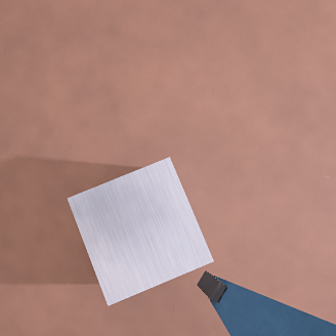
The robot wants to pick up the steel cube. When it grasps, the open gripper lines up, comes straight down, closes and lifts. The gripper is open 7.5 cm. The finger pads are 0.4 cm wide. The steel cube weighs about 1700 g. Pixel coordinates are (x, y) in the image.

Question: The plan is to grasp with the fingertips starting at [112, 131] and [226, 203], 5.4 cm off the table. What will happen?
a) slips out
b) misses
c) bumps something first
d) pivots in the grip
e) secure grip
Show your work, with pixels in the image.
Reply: Way in: clear.
The fingers overlap it by 0.6 cm from their tips.
They meet a corner or a slope.
That's too steep for friction to hold.
Answer: a
